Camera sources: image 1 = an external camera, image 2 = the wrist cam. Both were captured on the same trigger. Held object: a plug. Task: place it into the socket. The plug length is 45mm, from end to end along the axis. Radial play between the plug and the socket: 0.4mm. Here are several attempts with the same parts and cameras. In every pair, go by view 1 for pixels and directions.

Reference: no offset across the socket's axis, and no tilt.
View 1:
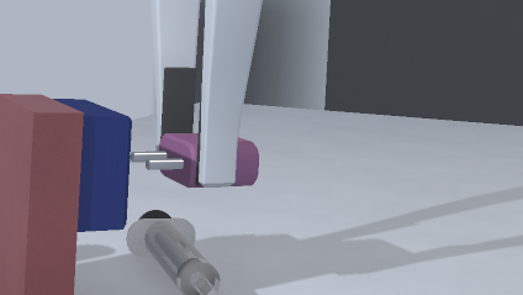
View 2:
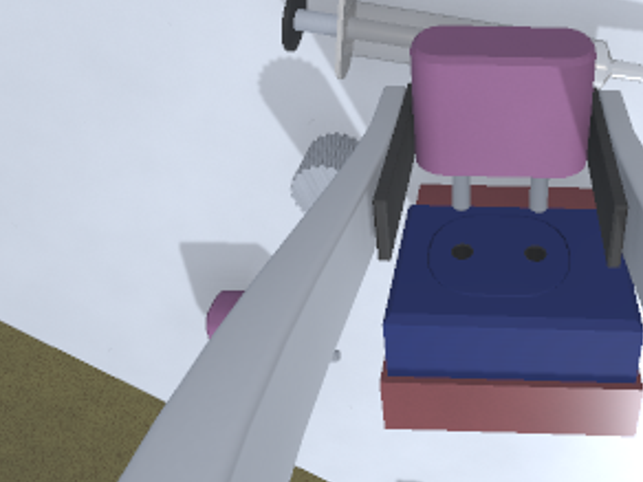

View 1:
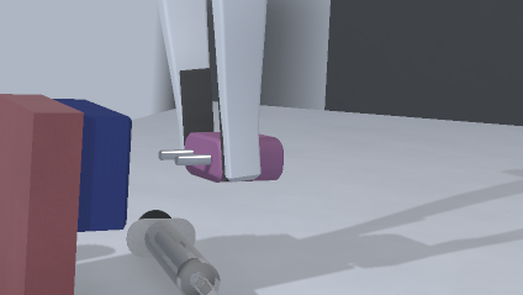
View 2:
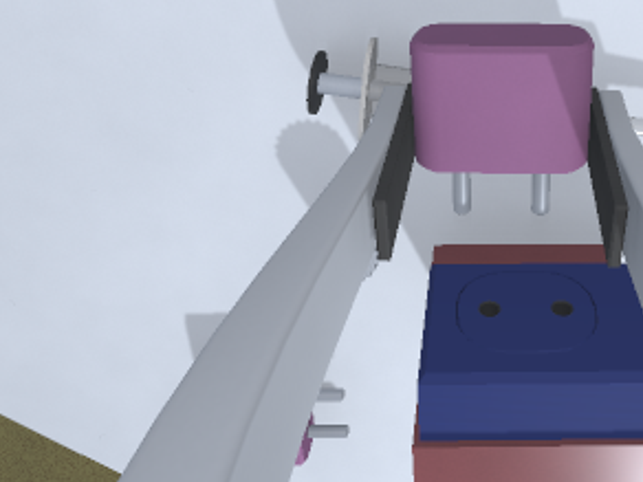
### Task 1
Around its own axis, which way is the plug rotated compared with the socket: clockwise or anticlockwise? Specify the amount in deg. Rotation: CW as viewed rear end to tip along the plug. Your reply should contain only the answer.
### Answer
2° clockwise
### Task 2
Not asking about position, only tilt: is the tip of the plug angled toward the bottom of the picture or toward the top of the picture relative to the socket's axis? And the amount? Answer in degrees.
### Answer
0°
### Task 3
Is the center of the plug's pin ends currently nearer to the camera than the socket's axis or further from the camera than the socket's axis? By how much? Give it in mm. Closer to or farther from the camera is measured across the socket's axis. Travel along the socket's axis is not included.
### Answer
7 mm further
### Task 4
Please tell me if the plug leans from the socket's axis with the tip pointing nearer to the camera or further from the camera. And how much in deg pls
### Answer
1° nearer
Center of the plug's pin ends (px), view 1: (167, 157)

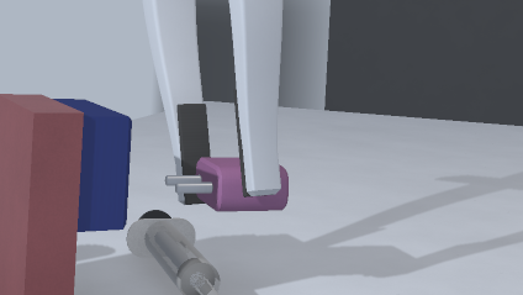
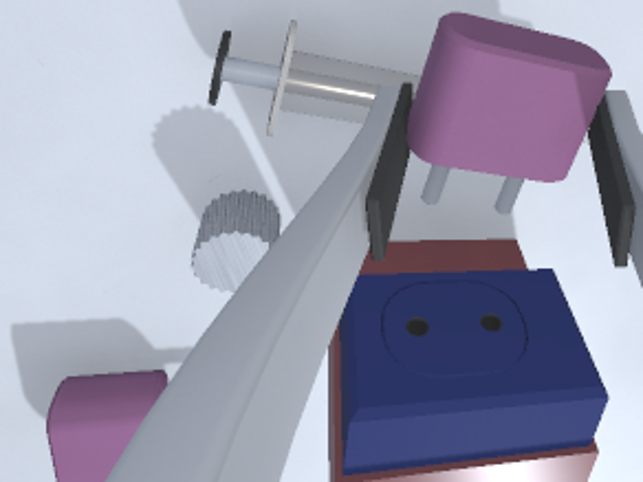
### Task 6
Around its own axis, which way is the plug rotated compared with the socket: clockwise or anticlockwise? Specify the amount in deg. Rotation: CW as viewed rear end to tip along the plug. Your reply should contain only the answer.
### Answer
1° clockwise
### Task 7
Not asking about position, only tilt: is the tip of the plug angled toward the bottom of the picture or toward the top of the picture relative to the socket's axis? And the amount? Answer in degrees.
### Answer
1° up
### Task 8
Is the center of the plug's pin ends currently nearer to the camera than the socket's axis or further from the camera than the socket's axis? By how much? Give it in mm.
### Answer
2 mm further
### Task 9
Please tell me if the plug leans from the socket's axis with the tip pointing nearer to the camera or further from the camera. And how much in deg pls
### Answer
8° further
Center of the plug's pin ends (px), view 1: (170, 184)

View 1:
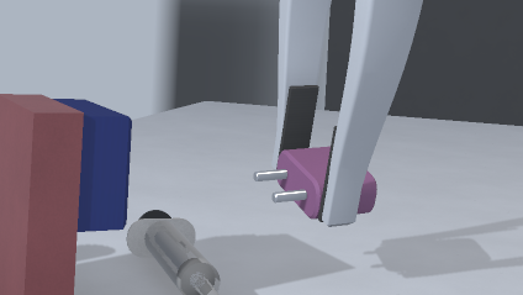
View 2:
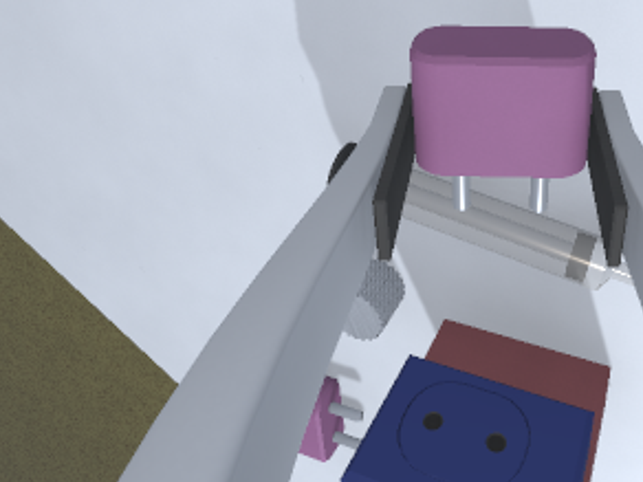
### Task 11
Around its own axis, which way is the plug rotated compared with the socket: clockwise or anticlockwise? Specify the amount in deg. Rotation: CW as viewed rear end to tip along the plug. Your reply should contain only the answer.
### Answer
17° anticlockwise
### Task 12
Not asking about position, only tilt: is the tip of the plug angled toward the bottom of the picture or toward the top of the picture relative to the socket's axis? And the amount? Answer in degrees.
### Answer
3° down
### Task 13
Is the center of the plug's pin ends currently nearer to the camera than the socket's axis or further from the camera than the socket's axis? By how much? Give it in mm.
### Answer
2 mm nearer
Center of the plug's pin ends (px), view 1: (264, 187)

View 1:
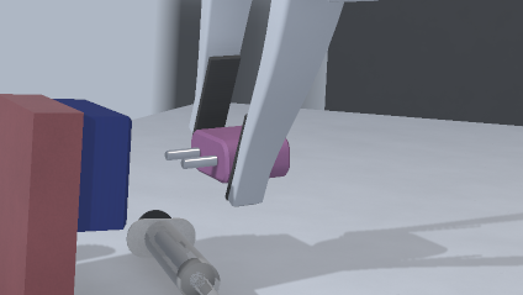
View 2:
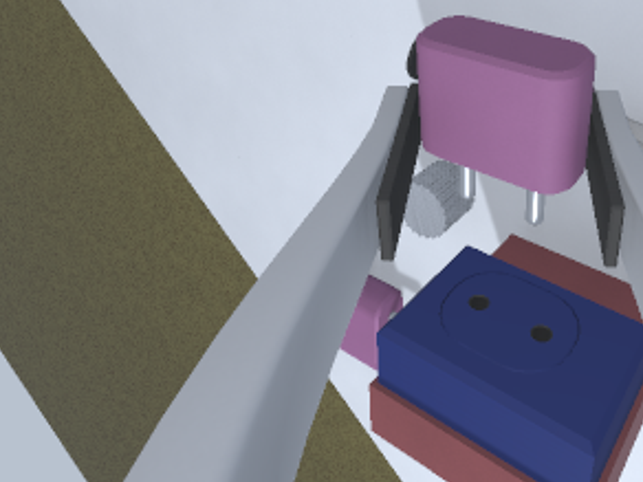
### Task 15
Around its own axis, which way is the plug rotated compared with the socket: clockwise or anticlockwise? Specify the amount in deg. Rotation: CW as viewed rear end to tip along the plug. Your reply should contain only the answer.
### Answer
1° anticlockwise
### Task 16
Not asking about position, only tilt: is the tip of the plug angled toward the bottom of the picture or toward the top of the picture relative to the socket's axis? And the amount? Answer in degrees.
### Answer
5° down
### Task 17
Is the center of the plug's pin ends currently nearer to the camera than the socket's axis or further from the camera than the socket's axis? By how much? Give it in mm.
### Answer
6 mm further
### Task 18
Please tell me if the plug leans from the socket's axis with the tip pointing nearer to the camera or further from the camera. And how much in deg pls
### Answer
1° further
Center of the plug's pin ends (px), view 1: (174, 159)
